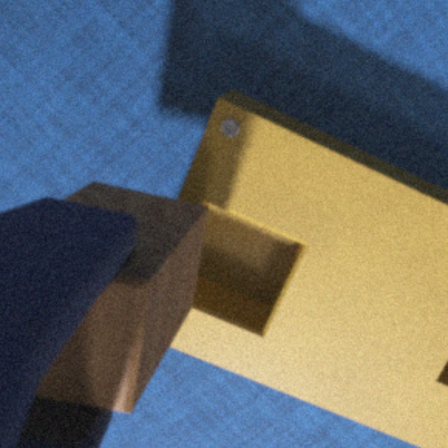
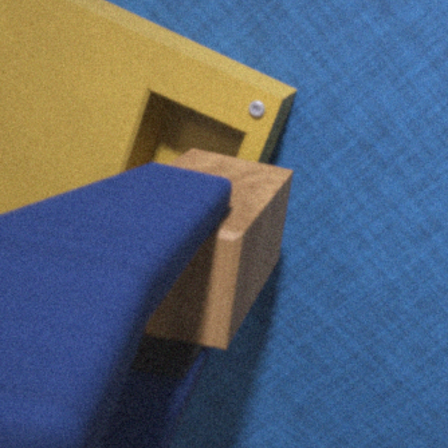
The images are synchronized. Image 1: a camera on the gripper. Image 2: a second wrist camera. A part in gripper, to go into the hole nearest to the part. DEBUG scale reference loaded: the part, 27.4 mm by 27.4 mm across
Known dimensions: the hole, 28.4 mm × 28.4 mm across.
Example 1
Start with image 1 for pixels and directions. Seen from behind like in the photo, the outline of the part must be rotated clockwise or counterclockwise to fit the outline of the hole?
clockwise
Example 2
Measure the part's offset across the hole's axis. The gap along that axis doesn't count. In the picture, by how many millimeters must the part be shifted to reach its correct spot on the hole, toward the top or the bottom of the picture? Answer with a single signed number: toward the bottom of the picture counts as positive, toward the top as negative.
+11.0 mm
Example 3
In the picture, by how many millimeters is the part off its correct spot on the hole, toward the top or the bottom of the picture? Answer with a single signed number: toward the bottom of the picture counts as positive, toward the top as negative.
-11.0 mm
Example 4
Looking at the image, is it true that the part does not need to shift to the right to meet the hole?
No
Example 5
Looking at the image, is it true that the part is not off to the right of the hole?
Yes
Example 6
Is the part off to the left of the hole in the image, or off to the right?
It's off to the left.
